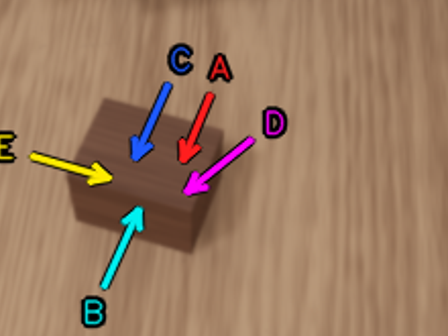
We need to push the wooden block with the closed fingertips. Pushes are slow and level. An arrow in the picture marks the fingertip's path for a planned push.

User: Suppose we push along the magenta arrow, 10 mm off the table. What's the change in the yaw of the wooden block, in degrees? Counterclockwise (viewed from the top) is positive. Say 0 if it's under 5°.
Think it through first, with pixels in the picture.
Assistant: The push goes from (250, 140) to (188, 191).
In the picture, it goes mostly left.
The center of mass is at (147, 176). Projected to the push's height, it's at (148, 188).
The push's line passes below the center of mass.
Pushing left, below the center of mass, turns it clockwise.
Answer: -23
